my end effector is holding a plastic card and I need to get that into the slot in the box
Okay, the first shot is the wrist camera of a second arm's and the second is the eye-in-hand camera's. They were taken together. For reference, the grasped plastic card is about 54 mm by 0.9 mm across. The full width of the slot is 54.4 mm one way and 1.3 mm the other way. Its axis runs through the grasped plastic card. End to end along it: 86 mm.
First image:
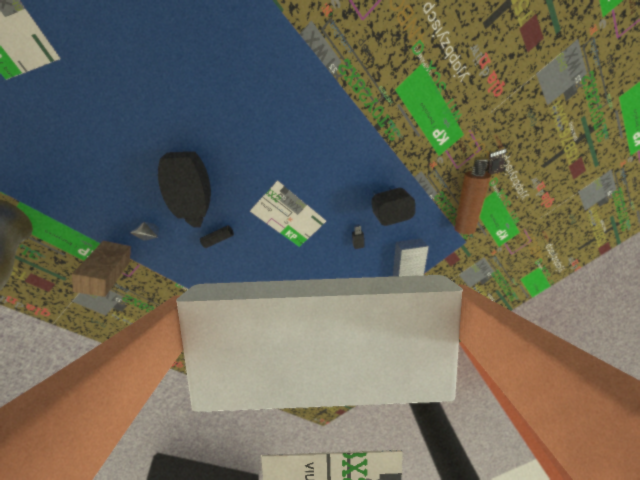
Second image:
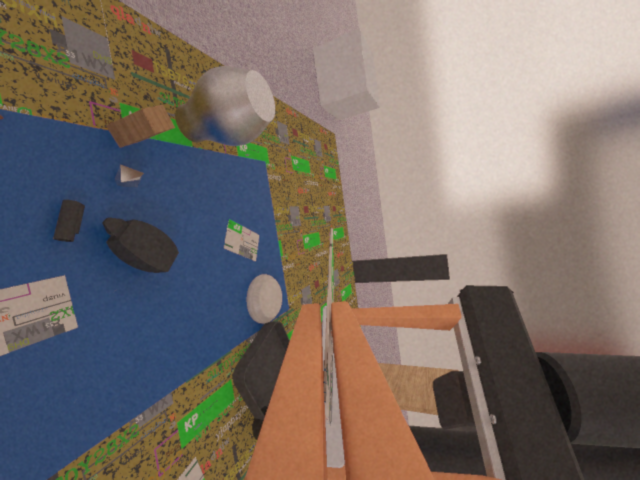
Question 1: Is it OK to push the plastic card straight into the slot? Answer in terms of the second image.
No. Move the plastic card 3.8 mm up in the image. Then guide it straight in.

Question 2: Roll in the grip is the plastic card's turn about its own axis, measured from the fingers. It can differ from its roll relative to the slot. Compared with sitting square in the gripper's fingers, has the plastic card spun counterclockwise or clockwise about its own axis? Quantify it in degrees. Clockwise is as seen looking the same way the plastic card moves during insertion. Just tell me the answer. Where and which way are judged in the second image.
Clockwise, 6°

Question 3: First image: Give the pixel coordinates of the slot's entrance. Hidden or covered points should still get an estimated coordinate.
(319, 390)

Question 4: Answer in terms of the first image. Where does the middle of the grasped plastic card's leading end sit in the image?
(332, 453)

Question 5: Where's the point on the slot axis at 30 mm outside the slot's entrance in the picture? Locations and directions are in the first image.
(322, 458)

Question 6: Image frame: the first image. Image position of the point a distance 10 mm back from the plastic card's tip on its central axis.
(332, 474)

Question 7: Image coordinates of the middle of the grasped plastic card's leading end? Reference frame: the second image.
(331, 367)

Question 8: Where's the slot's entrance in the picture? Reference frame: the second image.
(331, 371)

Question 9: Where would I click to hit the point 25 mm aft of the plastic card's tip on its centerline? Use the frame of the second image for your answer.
(331, 355)

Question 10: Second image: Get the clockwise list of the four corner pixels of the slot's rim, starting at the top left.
(331, 329), (333, 329), (331, 421), (328, 420)

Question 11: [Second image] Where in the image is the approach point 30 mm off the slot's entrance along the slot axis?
(331, 359)

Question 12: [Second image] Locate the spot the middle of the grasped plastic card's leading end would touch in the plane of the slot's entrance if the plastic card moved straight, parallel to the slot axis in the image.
(331, 378)

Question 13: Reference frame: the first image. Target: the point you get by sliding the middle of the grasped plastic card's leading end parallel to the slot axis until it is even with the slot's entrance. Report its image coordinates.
(330, 390)

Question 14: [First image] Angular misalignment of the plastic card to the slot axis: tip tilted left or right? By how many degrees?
0°

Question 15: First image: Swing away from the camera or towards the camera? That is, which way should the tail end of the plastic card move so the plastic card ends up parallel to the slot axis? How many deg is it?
0°
